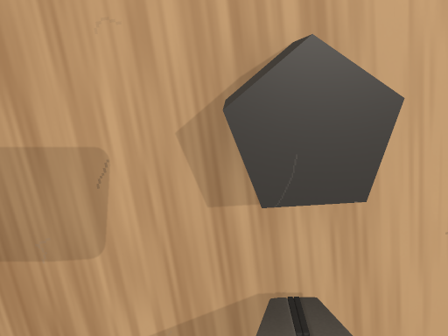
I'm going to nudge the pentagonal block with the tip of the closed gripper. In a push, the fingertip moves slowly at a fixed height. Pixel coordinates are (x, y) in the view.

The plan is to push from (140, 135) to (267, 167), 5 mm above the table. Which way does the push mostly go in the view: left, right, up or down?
right

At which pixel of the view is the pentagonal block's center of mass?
(302, 124)

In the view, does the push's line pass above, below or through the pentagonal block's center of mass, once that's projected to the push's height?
Below it

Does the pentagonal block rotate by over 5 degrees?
Yes
